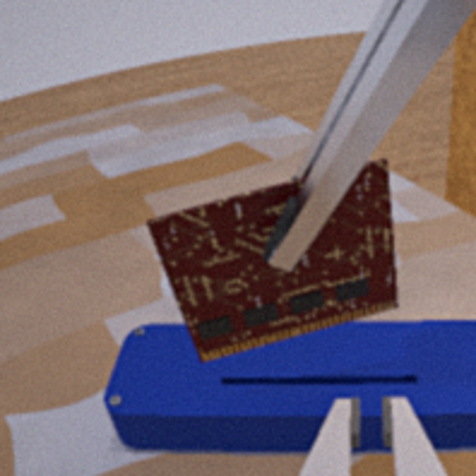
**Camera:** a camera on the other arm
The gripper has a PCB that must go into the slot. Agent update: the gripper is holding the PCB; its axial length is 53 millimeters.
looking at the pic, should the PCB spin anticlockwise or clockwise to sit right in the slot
clockwise
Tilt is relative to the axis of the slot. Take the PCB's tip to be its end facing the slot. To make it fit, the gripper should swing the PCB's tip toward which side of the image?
Left
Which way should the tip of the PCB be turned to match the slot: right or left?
Left
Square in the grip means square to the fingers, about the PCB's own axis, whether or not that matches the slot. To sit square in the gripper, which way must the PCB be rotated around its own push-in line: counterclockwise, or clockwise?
It must be rotated clockwise, by 14 degrees.
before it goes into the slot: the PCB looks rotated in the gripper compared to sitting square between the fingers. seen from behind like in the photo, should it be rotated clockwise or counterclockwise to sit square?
clockwise
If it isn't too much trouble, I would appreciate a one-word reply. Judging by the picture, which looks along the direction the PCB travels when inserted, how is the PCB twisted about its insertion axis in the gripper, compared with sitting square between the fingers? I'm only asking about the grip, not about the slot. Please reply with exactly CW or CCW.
CCW
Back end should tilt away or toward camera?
away
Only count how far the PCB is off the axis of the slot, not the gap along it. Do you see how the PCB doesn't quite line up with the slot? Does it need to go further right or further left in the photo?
It needs to go further right.
